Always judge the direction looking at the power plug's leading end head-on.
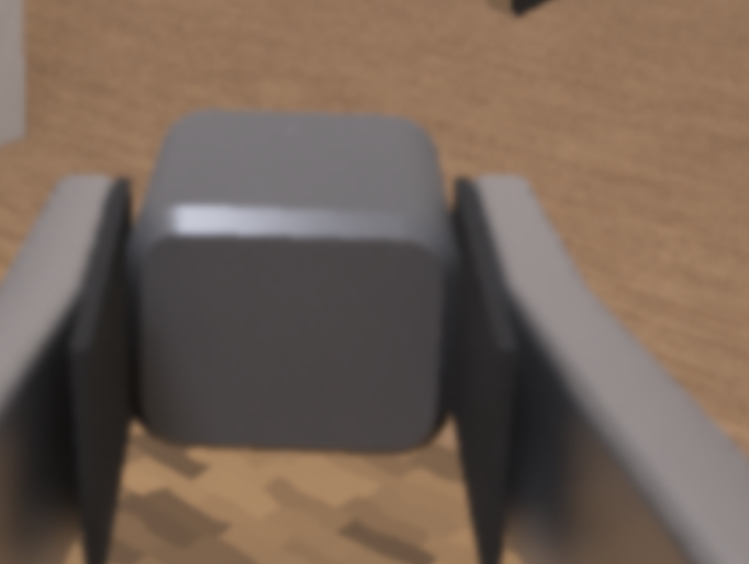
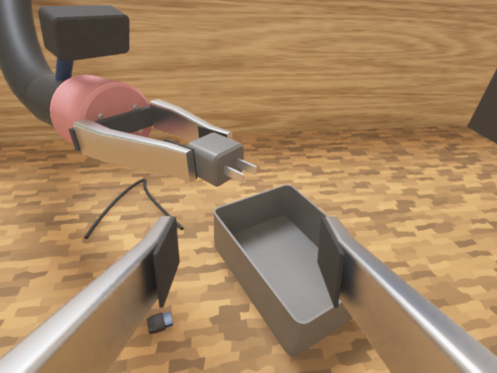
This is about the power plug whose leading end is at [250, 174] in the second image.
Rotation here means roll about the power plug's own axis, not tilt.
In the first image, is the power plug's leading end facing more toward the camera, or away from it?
away
